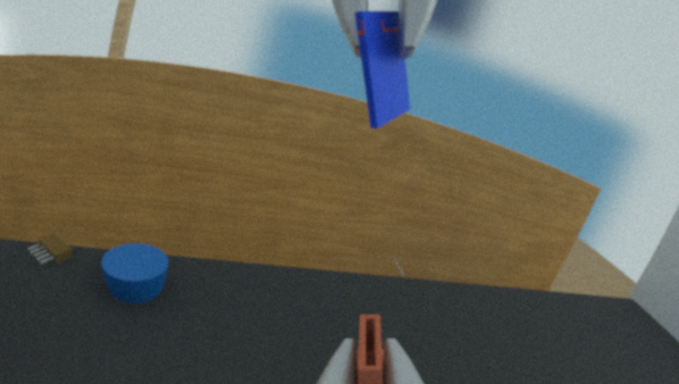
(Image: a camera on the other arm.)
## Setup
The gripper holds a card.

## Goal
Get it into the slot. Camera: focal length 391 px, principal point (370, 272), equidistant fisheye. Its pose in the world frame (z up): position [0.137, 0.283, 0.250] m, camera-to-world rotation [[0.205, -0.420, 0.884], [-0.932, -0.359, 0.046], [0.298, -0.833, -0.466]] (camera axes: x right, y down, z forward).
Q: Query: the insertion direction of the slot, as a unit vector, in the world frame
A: [0.00, -0.30, -0.95]

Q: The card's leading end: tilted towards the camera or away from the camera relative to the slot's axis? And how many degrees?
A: Away, 10°

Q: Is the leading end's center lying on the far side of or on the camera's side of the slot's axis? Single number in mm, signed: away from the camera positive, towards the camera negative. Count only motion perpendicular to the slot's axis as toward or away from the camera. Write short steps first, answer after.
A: Leading end at (392, 118), slot at (370, 339)
Gap along the axis ≈ 62.6 mm
Pushed straight in, it lands at (388, 305)
Its miss has a component of 34.2 px away from the camera
Scale that way ≈ 1.66 px/mm
Offset = 34.2 / 1.66 = 20.6 mm
Final answer: 20.6

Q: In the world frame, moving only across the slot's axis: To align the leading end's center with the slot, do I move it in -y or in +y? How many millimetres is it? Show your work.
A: Move right ≈ -5.8 mm, along [0.18, -0.94, 0.30]
Move away from the camera ≈ -20.7 mm, along [0.98, 0.17, -0.05]
y: -5.8 × -0.94 + -20.7 × 0.17 = 1.9 mm
Final answer: +y, 1.9 mm

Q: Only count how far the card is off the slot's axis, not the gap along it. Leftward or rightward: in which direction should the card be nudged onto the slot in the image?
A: Leftward

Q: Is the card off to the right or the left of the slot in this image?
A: The right

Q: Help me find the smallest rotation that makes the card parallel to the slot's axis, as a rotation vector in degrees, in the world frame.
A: [5, 10, -3]

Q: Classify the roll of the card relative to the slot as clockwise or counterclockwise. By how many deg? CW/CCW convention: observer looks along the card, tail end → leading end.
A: Clockwise, 28°

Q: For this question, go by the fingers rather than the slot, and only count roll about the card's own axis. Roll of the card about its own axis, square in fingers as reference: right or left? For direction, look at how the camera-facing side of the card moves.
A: Left
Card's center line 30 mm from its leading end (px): (379, 17)
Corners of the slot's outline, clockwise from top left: (365, 317), (374, 317), (375, 365), (365, 365)
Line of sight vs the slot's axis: 55°
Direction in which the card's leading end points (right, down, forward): [0.13, 0.81, 0.57]
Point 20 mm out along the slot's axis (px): (370, 280)
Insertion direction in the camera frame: [0.00, 0.90, 0.43]
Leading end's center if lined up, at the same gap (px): (370, 122)
